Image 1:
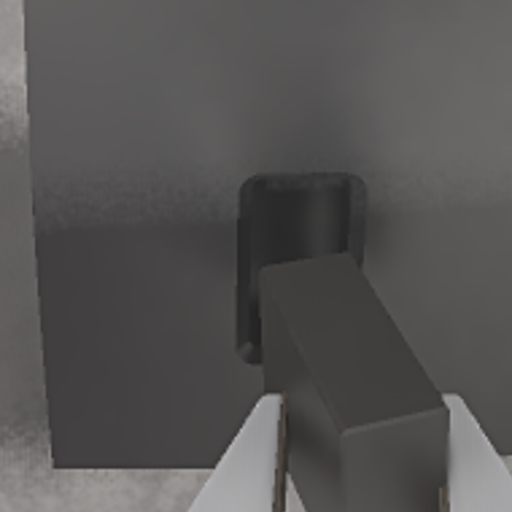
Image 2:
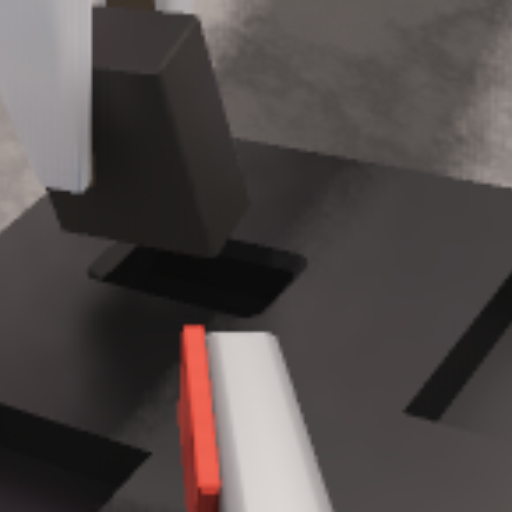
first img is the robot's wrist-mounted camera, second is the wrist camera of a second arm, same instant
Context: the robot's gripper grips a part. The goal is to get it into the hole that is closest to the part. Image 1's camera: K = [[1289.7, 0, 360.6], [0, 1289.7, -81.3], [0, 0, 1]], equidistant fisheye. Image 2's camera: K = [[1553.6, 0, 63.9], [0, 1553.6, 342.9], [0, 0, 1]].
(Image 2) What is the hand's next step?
Swing the part's rear end 7 degrees to the right and 9 degrees away from the viewer, pivoting on its leading end. Roll it 4 degrees clockwise, as seen from its rear end. Shift the part 4.8 mm to the right and 3.2 mm toward the viewer. Then slide it straight in.
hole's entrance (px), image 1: x=299, y=273
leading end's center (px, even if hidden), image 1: x=306, y=340
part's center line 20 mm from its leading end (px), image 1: x=354, y=432
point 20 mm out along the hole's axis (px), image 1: x=315, y=361
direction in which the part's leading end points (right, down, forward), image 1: [-0.33, -0.30, 0.90]
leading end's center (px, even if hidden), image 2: x=154, y=217
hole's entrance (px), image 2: x=195, y=266
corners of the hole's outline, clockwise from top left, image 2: x=96, y=271, x=144, y=227, x=298, y=262, x=252, y=311
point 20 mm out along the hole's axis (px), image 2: x=177, y=152
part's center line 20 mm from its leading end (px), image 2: x=120, y=115
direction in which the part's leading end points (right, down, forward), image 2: [0.28, 0.67, 0.68]
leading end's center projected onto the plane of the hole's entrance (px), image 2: x=162, y=260
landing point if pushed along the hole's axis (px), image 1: x=301, y=307
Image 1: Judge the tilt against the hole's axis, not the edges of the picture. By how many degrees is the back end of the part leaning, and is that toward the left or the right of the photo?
11°, toward the right.
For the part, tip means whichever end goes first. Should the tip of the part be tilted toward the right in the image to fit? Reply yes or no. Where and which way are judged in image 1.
yes
